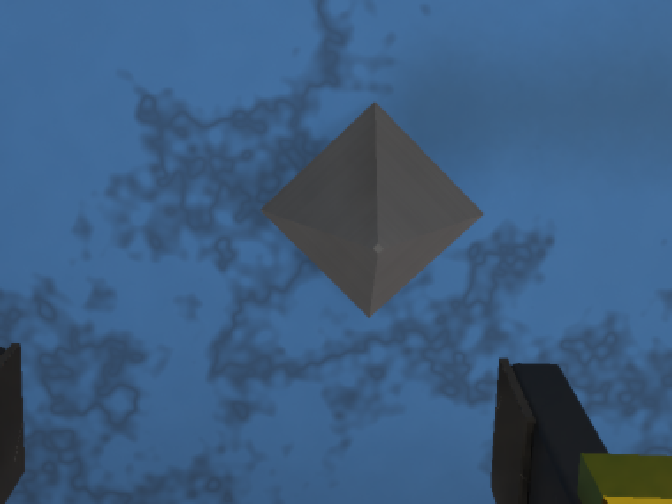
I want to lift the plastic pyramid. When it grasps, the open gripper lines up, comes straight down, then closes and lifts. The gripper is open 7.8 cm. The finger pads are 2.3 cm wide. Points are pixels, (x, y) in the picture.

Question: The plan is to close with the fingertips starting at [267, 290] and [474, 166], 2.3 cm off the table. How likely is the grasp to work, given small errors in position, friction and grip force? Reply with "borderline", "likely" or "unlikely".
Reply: borderline
